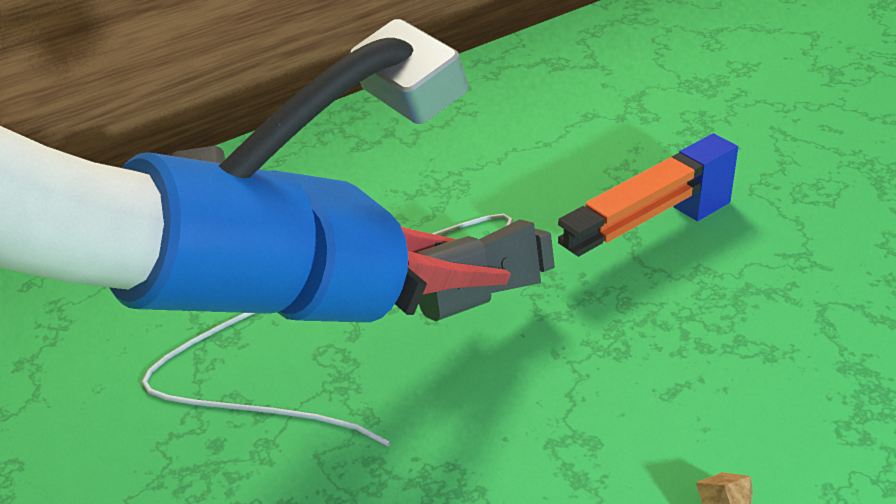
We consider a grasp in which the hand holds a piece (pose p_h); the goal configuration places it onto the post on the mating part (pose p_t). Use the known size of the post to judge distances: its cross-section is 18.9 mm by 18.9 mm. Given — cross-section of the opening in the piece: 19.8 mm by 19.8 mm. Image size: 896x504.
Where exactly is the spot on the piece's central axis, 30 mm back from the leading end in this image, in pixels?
[501, 261]

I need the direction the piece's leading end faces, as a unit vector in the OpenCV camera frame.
[0.83, -0.27, 0.49]

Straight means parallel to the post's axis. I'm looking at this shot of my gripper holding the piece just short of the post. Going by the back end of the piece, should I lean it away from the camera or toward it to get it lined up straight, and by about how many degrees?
Away from the camera, 3°

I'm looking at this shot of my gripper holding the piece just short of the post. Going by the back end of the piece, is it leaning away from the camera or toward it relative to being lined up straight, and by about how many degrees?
Toward the camera, 3°

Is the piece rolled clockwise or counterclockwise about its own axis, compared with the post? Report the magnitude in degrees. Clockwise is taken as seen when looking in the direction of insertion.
Counterclockwise, 20°

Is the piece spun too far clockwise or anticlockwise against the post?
anticlockwise

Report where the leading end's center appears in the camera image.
[541, 247]

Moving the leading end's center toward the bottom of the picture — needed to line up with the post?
Yes

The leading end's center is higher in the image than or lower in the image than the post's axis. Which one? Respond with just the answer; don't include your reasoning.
Higher

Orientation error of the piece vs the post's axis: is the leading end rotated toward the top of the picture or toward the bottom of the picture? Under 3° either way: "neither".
Down

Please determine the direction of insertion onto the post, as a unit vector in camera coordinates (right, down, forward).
[0.79, -0.41, 0.45]

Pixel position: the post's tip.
[566, 239]

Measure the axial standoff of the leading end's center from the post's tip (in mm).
19.2 mm

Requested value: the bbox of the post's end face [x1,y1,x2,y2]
[557, 224, 574, 253]

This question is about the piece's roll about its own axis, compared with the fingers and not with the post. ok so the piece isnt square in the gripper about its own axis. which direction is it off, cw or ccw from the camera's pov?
ccw

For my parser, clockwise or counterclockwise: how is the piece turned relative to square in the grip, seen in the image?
counterclockwise
